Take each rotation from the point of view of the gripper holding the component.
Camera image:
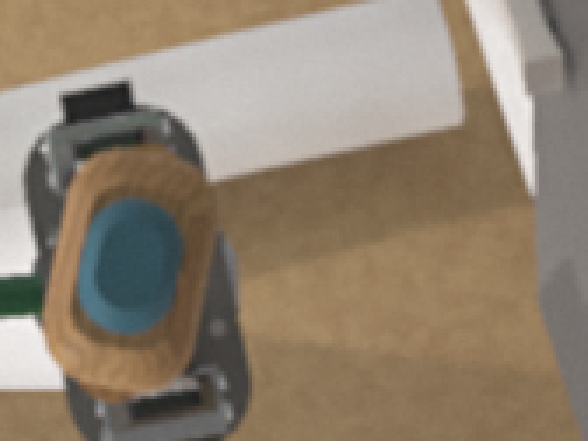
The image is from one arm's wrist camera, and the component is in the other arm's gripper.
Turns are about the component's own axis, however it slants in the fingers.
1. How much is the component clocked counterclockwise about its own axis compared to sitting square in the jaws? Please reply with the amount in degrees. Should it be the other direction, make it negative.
+23.5
